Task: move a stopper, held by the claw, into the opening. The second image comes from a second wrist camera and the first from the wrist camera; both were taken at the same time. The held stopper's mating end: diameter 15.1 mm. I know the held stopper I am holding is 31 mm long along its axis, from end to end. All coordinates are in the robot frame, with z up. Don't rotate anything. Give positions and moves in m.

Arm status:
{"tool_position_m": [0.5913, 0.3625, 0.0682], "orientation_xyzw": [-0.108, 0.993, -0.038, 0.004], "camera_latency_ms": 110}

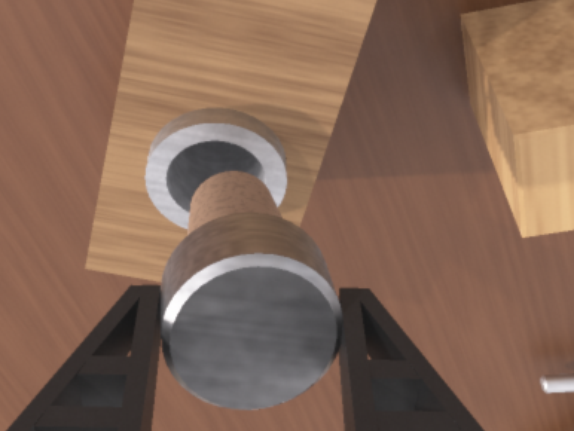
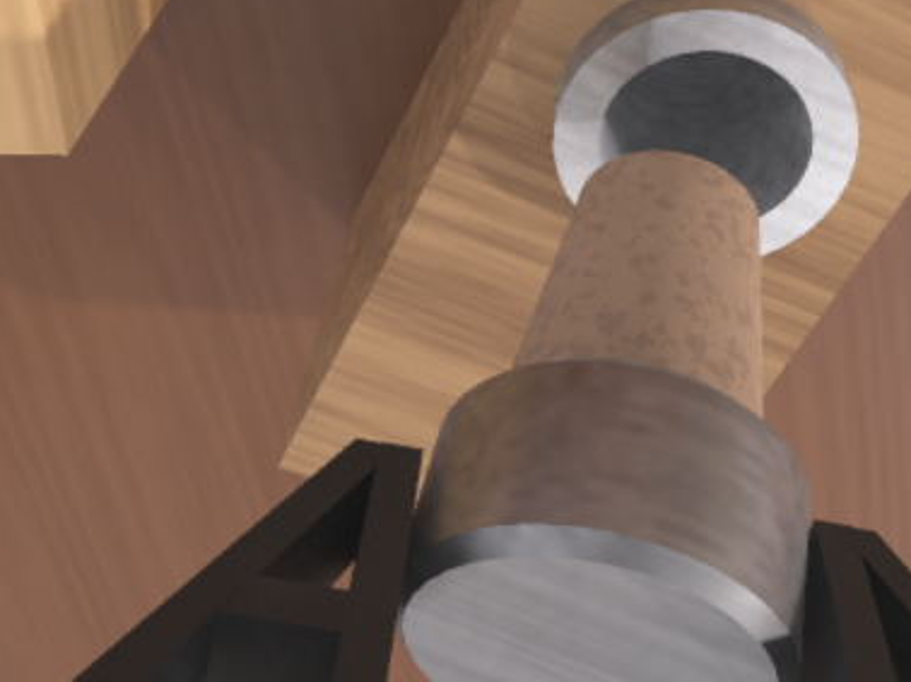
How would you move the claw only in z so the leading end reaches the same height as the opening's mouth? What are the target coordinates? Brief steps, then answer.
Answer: Now at [0.5913, 0.3625, 0.0682]
Move by [0.0000, 0.0000, -0.0080]
x: 0.5913 + 0.0000 = 0.5913
y: 0.3625 + 0.0000 = 0.3625
z: 0.0682 - 0.0080 = 0.0602
=> [0.5913, 0.3625, 0.0602]
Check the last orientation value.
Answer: [-0.108, 0.993, -0.038, 0.004]
